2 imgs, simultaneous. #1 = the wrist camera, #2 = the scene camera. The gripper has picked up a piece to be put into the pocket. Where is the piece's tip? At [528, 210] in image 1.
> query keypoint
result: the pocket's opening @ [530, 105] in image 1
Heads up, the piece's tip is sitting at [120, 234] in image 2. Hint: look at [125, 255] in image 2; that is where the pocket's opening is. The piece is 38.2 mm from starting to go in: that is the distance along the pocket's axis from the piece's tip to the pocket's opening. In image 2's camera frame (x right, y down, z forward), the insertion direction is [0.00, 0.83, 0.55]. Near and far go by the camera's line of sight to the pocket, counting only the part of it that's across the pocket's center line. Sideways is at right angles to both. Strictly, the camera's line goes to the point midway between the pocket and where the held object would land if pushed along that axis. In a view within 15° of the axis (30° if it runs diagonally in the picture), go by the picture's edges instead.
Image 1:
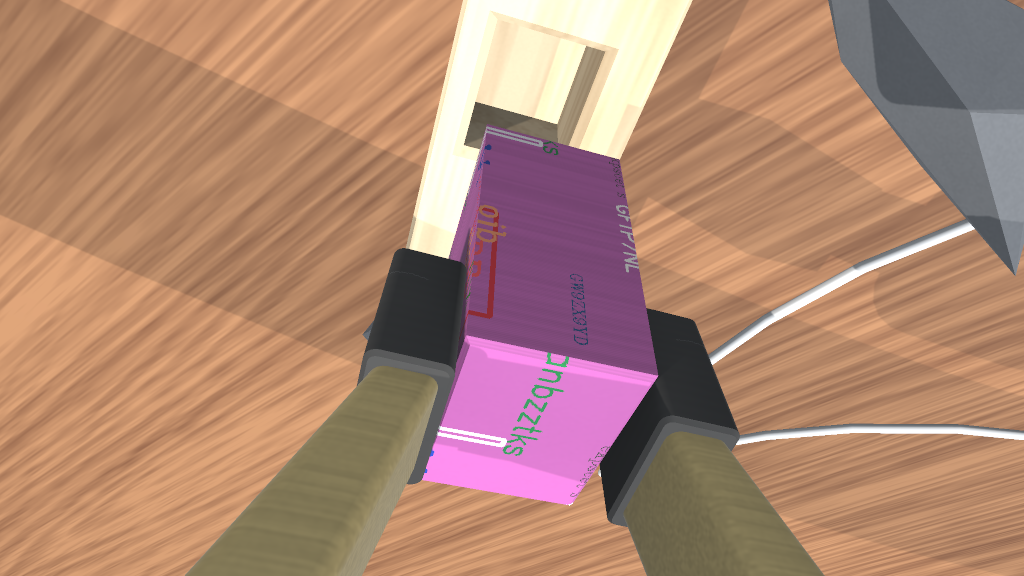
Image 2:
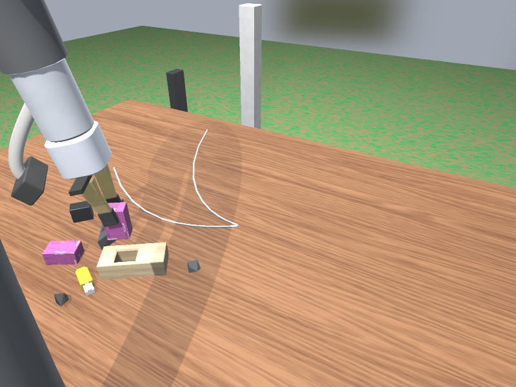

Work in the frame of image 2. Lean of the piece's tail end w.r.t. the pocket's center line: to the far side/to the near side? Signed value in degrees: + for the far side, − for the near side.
0
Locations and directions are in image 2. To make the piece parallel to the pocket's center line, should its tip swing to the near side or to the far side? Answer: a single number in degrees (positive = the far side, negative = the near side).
0
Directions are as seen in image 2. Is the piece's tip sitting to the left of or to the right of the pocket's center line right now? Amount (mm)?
right, 0.3 mm
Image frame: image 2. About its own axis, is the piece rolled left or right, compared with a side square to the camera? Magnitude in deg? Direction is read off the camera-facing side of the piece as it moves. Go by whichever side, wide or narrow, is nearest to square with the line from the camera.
left, 20°
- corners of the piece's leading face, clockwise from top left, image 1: [490, 126], [613, 159], [559, 280], [452, 255]
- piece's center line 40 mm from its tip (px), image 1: [526, 392]
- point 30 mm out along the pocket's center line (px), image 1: [529, 183]
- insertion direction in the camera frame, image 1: [0.03, -0.67, 0.74]
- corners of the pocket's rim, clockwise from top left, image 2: [116, 250], [137, 249], [135, 260], [113, 261]
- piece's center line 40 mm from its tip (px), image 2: [114, 211]
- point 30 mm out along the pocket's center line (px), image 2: [121, 239]
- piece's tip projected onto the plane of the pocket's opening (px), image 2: [126, 255]
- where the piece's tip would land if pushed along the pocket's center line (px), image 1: [530, 106]
